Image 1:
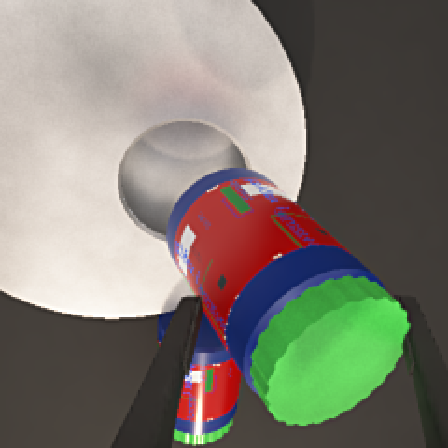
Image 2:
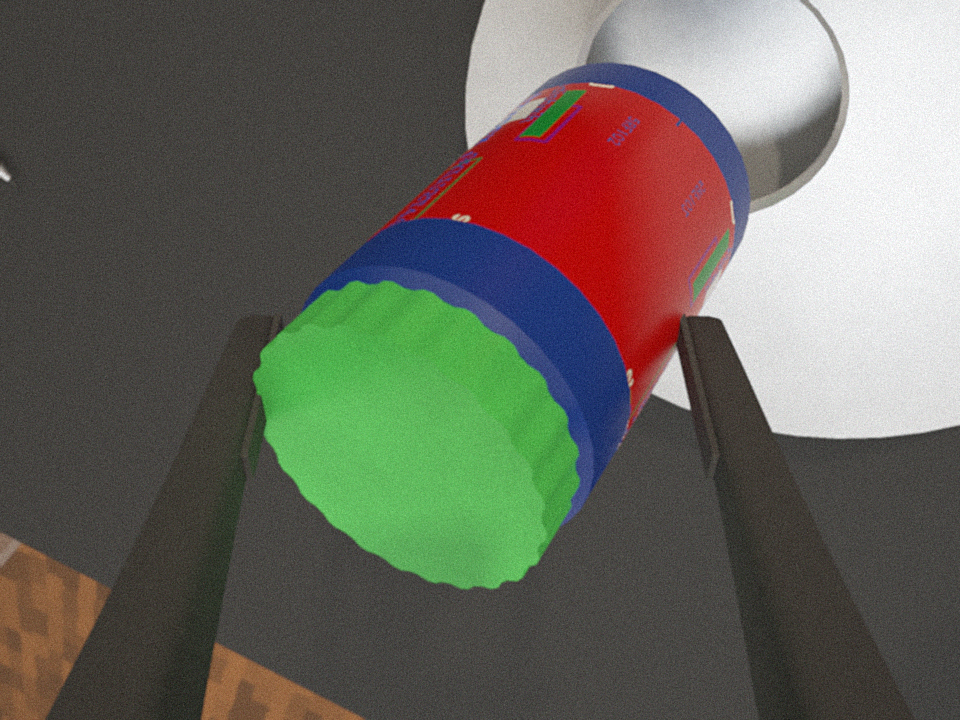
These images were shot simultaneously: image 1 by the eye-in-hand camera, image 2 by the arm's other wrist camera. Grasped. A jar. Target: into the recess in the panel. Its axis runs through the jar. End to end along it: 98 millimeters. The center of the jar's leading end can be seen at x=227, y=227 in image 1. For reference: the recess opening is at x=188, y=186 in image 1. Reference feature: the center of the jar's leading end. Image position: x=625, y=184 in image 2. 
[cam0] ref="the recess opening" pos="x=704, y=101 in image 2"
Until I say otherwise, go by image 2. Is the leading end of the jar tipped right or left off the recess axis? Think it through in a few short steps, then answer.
Leading end at x=625, y=184
50 mm back along its center line: x=525, y=304
If it were straight, that would be at x=565, y=316
The difference has a component of 42.2 px left
At about 5.21 px/mm, that's 42.2 / 5.21 = 8.1 mm
Its tail end leans asin(8.1 / 50) = 9° that way, so its leading end points right
Answer: right
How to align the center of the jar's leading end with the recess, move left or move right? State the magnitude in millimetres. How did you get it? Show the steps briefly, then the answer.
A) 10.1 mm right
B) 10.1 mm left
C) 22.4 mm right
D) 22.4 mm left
Leading end at x=625, y=184, recess at x=704, y=101
Gap along the axis ≈ 45.8 mm
Pushed straight in, it lands at x=665, y=94
Its miss has a component of 39.2 px left
Scale that way ≈ 3.88 px/mm
Offset = 39.2 / 3.88 = 10.1 mm
Answer: A
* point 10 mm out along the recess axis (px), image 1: x=191, y=195
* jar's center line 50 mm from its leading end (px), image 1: x=276, y=286
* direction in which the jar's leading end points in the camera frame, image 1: [-0.48, -0.59, 0.64]
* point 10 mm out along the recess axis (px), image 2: x=698, y=119
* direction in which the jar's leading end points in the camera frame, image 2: [0.48, -0.58, 0.65]
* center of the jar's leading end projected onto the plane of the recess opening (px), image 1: x=208, y=184
